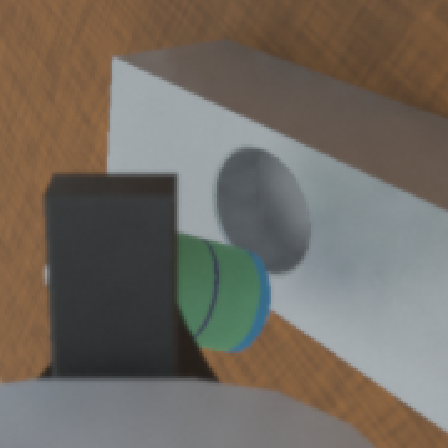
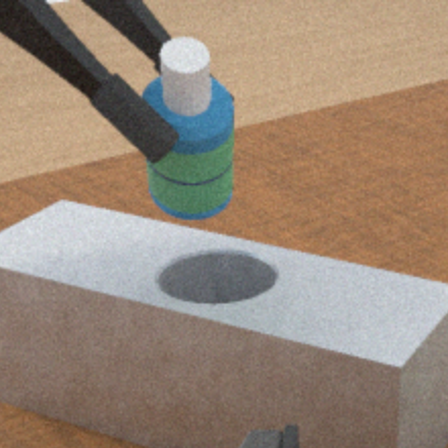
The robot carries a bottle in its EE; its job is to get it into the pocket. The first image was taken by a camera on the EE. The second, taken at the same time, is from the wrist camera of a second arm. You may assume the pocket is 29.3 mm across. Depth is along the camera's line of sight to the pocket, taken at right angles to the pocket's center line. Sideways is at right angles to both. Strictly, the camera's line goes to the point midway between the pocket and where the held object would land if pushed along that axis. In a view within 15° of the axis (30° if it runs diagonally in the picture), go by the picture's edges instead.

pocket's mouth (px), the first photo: (257, 211)
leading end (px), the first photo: (245, 301)
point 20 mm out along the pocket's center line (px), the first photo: (192, 236)
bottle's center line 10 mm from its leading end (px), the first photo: (206, 293)
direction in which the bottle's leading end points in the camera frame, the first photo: [0.83, 0.30, 0.47]
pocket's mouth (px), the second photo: (217, 275)
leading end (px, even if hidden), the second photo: (191, 192)
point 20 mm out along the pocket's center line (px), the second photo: (210, 197)
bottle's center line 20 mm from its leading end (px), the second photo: (188, 134)
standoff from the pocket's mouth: 15 mm
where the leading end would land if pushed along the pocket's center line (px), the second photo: (196, 249)
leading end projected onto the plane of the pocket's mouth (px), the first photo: (293, 278)
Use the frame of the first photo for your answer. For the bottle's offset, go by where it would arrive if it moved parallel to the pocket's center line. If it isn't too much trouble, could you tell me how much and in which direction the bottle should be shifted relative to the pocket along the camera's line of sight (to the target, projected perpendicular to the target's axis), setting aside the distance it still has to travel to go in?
2 mm away from the camera
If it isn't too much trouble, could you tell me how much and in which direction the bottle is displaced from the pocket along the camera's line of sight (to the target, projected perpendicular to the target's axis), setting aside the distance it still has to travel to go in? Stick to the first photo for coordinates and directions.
2 mm toward the camera
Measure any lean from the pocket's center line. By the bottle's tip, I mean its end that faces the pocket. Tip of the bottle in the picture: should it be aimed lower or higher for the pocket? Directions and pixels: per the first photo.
higher
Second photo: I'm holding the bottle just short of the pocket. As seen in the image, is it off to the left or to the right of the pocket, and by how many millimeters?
To the left, 5 mm
